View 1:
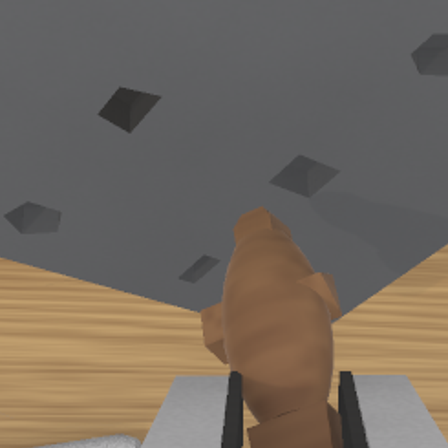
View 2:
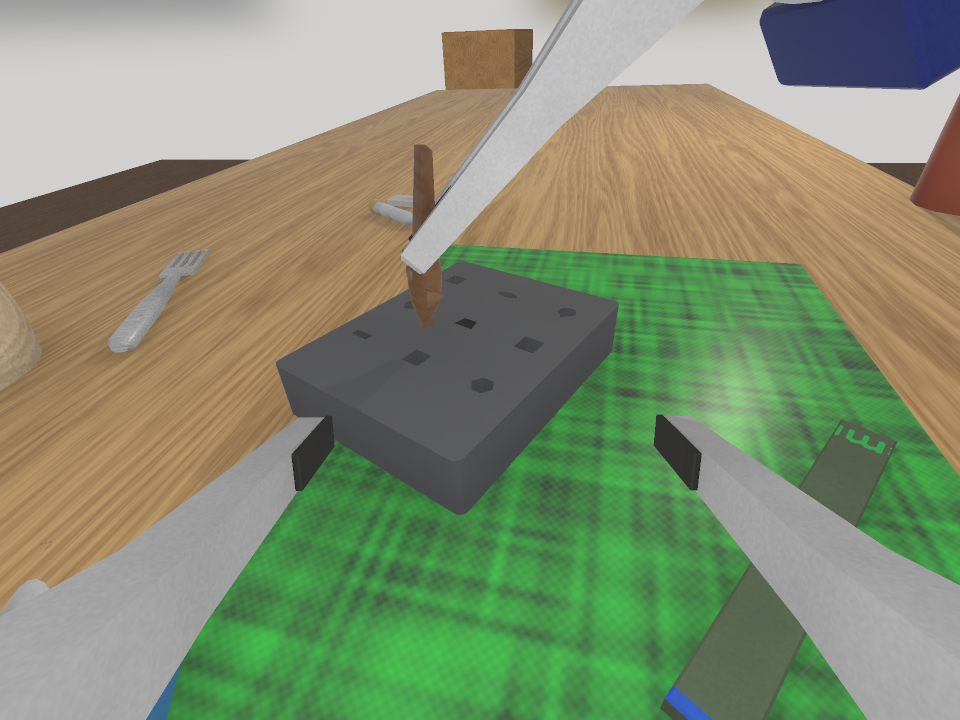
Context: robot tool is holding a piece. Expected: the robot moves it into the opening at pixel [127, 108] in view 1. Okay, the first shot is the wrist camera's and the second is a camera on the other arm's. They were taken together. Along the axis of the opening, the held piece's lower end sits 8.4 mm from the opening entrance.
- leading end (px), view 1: x=255, y=215
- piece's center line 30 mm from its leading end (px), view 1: x=291, y=408
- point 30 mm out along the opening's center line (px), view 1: x=124, y=312
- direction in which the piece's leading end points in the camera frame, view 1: [-0.14, -0.77, 0.62]
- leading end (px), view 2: x=425, y=325
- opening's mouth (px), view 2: x=466, y=323
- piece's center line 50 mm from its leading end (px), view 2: x=423, y=182
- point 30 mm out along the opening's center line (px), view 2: x=462, y=249
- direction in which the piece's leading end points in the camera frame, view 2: [-0.06, 0.77, 0.63]
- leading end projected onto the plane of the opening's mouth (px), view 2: x=427, y=345
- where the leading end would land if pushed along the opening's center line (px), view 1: x=252, y=166
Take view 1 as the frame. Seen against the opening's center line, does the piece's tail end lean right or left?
right
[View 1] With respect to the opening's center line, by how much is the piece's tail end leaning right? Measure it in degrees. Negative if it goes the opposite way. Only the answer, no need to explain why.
4
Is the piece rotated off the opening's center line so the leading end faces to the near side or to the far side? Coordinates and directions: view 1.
far side
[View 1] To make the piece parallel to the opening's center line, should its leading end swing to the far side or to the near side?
near side
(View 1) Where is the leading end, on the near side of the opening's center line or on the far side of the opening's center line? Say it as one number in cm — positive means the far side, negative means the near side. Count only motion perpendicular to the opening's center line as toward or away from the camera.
1.28
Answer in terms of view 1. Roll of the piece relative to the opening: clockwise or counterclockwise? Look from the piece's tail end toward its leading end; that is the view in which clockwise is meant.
clockwise
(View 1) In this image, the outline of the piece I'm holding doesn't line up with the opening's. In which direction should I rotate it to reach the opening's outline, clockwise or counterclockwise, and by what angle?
Counterclockwise, 30°.
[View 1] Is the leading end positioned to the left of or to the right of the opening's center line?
right
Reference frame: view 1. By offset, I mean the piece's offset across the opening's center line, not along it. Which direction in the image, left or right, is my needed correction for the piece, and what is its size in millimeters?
Left, 16.4 mm
